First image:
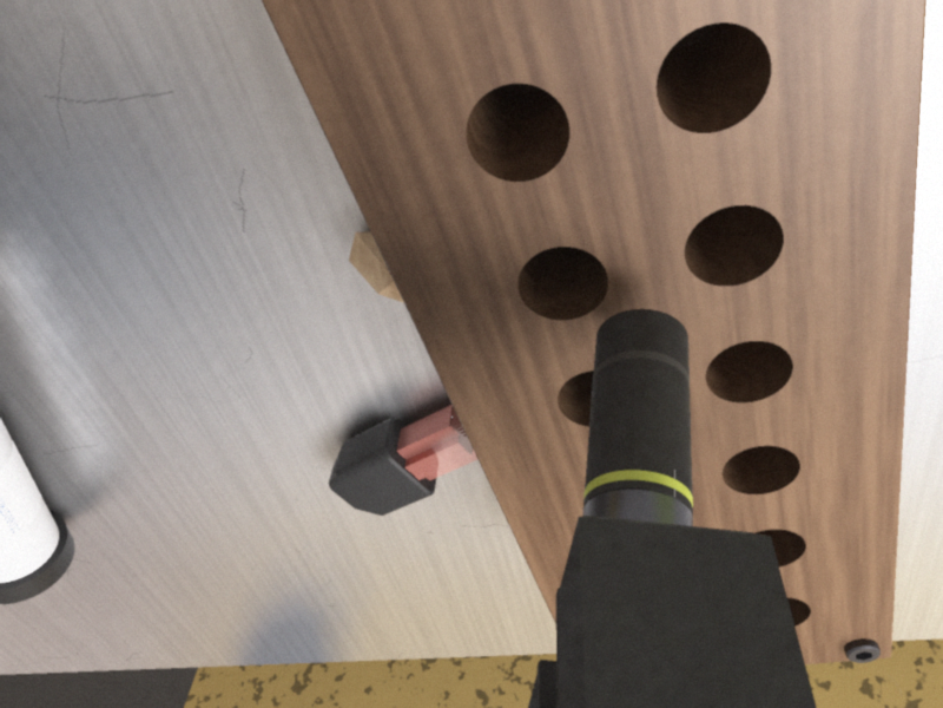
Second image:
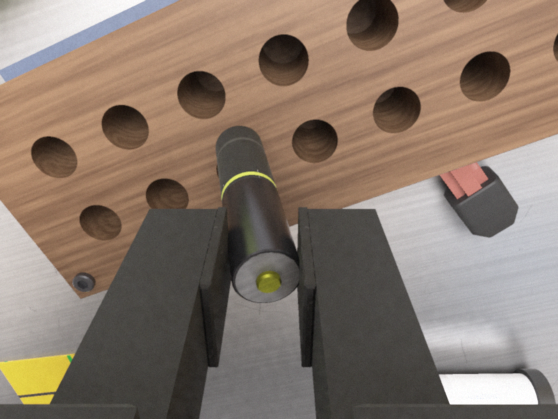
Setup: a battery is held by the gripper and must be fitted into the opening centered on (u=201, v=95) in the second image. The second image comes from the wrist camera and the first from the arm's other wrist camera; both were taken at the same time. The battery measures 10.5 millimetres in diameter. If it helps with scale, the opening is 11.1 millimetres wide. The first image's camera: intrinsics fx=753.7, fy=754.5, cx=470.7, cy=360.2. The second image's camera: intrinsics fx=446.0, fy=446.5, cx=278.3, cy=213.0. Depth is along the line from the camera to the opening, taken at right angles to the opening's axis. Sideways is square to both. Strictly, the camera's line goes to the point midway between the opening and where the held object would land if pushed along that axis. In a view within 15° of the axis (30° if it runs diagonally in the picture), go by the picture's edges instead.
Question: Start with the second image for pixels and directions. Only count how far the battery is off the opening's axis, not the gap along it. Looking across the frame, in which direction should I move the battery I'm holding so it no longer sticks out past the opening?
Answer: To the left.
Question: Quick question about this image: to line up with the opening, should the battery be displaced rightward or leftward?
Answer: It should be displaced leftward.
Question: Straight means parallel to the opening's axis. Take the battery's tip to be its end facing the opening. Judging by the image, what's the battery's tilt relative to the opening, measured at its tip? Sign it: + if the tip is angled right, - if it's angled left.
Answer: -11°
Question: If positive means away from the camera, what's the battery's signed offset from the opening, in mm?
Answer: +5.5 mm
